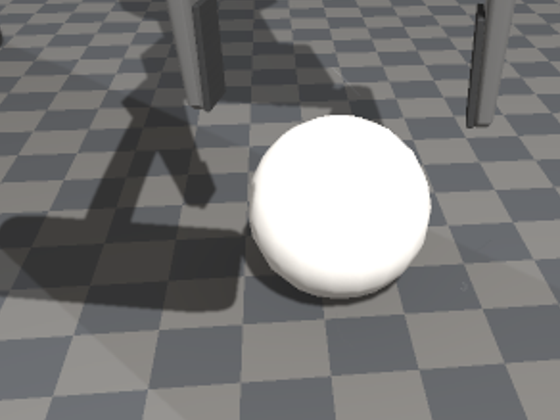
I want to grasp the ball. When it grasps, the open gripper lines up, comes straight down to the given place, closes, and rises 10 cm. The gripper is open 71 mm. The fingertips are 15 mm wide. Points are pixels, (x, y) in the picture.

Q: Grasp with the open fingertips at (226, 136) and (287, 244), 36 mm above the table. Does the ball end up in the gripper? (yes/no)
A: no
